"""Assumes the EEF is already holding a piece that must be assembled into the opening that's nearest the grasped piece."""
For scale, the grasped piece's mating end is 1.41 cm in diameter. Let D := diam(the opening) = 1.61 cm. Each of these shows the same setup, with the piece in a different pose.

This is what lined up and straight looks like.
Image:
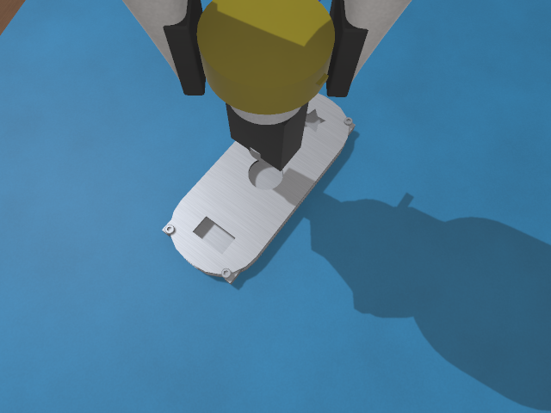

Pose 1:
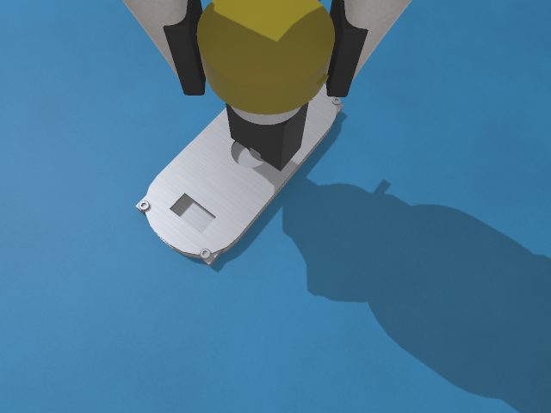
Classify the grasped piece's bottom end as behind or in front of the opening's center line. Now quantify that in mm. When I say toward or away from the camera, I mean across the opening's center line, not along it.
4.4 mm in front

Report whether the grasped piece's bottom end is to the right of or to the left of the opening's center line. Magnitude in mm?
6.6 mm right

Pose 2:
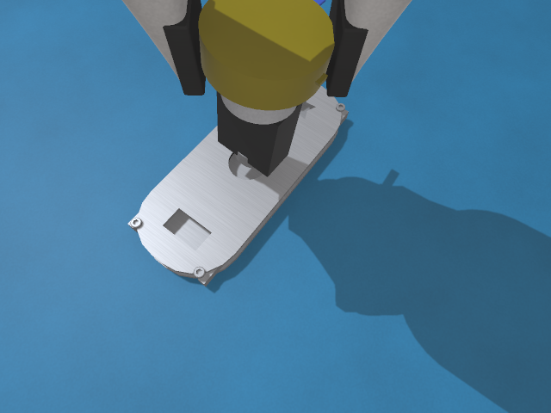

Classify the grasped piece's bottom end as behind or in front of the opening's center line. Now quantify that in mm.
0.4 mm behind

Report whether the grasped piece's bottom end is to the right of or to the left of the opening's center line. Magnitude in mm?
1.8 mm right

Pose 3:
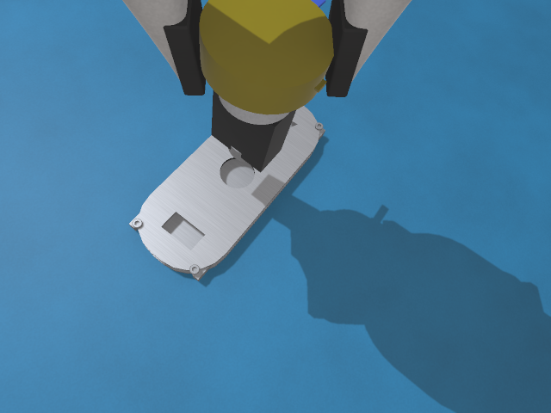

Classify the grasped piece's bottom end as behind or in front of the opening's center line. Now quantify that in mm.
2.0 mm in front

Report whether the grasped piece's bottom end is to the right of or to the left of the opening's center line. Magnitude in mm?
2.1 mm right

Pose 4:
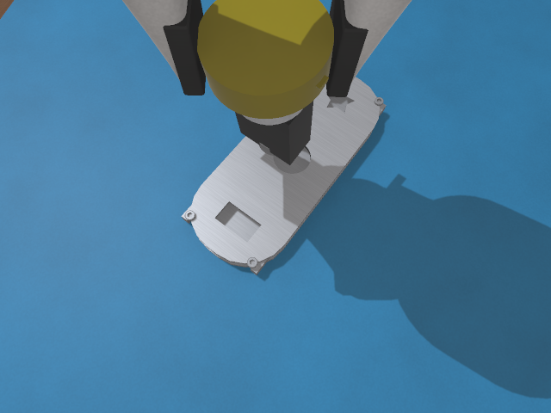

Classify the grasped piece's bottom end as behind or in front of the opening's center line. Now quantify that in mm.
1.0 mm behind

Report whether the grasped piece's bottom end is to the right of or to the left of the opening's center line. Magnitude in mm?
7.2 mm left

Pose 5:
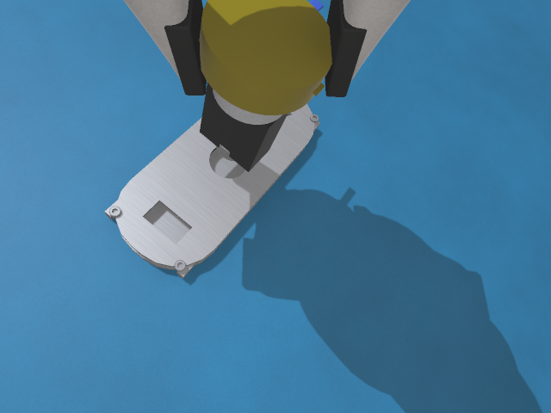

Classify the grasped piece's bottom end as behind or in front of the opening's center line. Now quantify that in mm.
0.0 mm

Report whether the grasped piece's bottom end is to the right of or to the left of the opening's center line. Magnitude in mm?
0.0 mm

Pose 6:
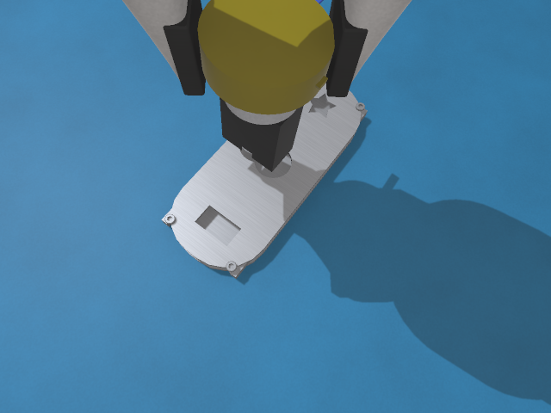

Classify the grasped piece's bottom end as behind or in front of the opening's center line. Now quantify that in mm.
0.6 mm in front

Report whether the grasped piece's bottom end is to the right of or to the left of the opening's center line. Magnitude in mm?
7.0 mm left

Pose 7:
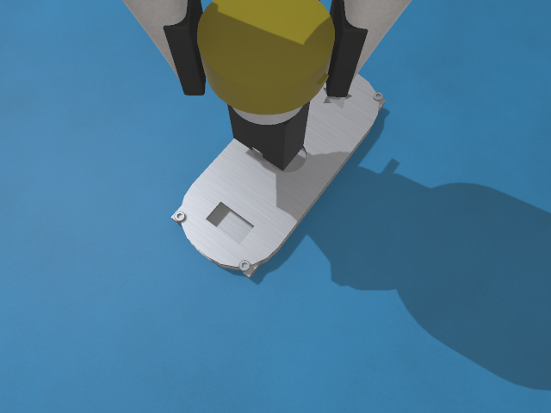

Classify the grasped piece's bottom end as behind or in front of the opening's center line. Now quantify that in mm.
0.9 mm behind

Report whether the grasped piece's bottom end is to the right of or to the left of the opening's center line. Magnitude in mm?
7.6 mm left
